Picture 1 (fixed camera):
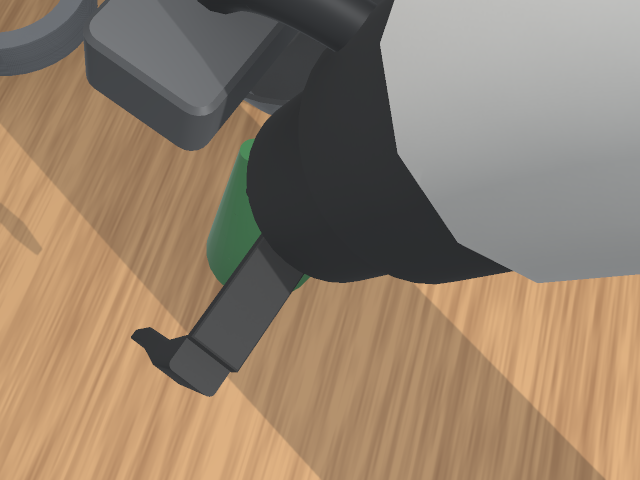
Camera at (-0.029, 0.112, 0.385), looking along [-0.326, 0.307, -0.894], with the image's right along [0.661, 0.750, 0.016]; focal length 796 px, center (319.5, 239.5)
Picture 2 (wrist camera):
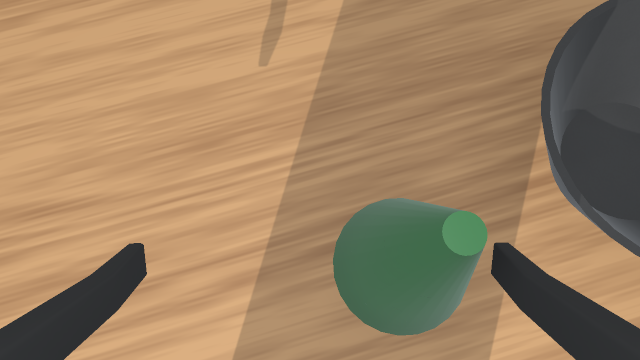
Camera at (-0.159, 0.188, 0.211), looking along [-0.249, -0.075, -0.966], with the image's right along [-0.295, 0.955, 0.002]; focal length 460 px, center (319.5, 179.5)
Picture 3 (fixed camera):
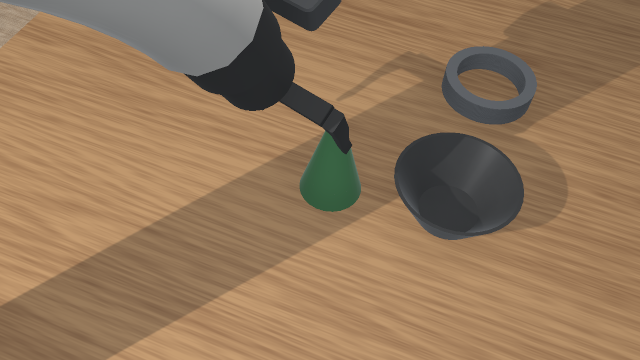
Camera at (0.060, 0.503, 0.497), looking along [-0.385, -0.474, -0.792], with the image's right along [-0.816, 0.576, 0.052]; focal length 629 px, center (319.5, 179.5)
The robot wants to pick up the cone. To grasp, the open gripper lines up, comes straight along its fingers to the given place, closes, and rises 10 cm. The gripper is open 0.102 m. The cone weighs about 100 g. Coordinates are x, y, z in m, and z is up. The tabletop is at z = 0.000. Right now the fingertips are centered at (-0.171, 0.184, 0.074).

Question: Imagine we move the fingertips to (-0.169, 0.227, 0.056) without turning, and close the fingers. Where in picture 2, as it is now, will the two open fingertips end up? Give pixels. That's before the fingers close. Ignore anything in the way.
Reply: (285, 308) and (599, 307)

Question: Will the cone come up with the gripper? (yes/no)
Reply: no

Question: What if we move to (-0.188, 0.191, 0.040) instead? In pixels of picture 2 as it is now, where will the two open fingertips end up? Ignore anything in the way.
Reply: (213, 230) and (486, 229)

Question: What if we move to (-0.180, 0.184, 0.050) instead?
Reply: (180, 240) and (472, 240)

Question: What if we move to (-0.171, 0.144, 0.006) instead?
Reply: (116, 246) and (347, 246)

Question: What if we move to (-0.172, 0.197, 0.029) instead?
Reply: (219, 276) and (482, 276)

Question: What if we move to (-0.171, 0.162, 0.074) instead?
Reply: (77, 237) and (420, 237)
